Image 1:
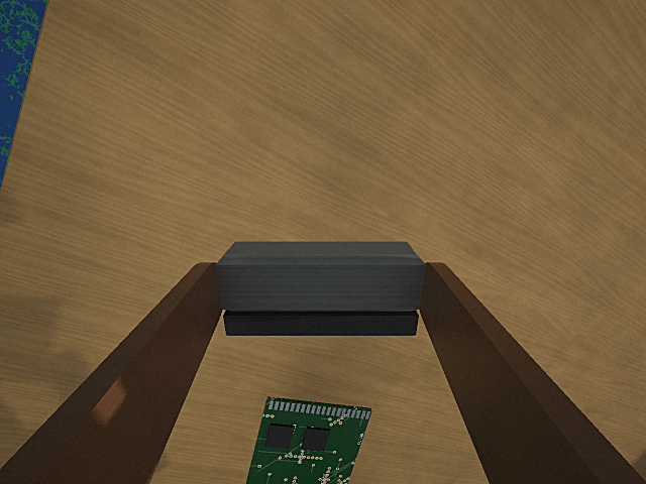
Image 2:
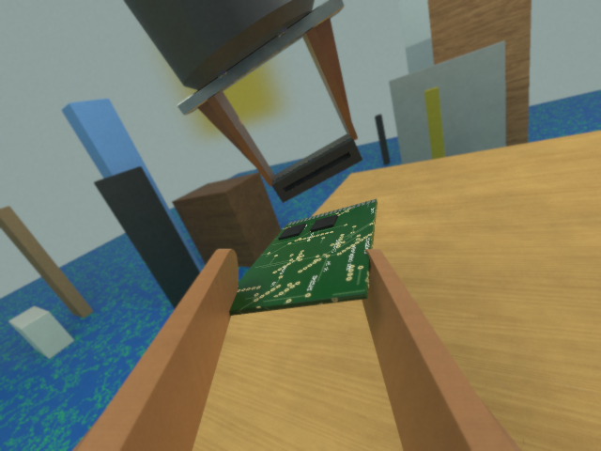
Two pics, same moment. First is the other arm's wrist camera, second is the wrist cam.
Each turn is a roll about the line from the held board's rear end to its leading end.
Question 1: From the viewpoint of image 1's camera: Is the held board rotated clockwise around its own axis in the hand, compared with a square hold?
Yes
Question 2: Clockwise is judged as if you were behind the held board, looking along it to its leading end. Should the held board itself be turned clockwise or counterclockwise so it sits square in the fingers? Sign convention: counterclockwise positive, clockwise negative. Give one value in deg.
-22
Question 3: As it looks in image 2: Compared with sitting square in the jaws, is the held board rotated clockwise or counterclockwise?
Counterclockwise
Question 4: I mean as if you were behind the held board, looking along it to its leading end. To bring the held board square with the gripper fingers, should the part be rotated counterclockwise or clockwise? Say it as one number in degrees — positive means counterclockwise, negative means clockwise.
-22
